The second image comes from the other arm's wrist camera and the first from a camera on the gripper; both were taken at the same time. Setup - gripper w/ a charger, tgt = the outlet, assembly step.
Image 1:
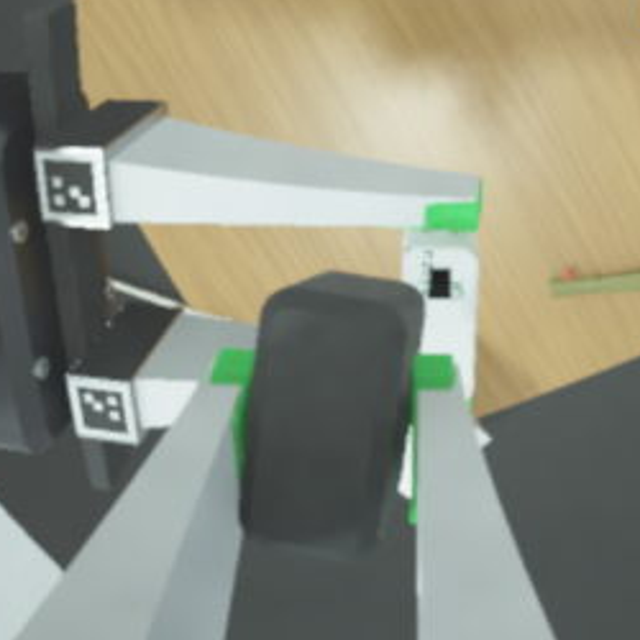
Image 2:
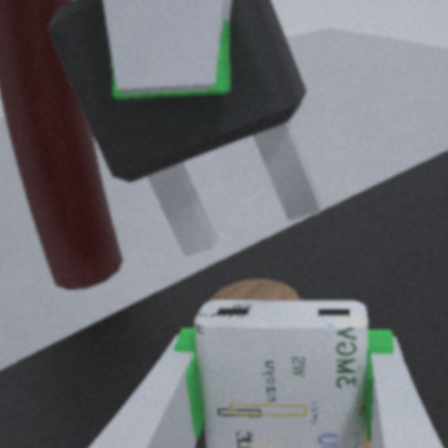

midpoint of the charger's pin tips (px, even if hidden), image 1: (372, 364)
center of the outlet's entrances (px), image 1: (438, 331)
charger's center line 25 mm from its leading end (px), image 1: (349, 392)
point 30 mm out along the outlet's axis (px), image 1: (442, 412)
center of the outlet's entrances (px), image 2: (283, 312)
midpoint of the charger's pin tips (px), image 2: (252, 232)
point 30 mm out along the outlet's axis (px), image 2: (280, 174)
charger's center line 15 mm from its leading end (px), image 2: (221, 159)
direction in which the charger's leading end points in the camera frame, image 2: [0.35, 0.88, 0.33]
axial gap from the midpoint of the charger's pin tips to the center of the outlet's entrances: 21 mm
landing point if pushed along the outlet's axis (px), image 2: (256, 334)
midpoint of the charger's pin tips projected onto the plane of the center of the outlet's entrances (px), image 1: (376, 311)
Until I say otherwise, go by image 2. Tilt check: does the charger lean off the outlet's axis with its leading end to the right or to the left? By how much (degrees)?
21° right
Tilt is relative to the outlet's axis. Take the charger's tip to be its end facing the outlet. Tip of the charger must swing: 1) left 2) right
1
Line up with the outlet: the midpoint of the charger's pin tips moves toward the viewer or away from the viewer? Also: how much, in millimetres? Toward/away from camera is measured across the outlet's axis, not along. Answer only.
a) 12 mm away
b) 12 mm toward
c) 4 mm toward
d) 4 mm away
a
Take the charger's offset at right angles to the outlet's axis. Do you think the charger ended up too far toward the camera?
Yes
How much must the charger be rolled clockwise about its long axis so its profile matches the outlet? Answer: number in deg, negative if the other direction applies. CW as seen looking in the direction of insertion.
-6
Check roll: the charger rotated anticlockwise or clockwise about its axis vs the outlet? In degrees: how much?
6° clockwise
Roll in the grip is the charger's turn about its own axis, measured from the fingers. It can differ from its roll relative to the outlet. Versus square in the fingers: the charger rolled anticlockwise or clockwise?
clockwise
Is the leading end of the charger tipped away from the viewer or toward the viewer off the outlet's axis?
away
